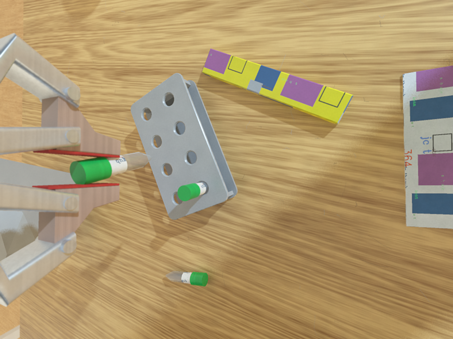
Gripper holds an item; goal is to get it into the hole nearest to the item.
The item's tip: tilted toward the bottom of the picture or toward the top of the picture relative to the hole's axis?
Up
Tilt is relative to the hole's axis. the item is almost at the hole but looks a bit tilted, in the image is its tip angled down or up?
its tip is angled up.
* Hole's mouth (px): [190, 157]
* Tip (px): [150, 157]
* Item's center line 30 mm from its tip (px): [100, 168]
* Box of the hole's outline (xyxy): [185, 151, 196, 164]
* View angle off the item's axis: 45.1°
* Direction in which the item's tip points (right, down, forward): [0.42, -0.21, 0.88]
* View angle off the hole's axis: 33.0°
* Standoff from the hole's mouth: 41 mm
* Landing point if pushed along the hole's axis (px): [190, 156]
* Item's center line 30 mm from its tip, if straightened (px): [100, 159]
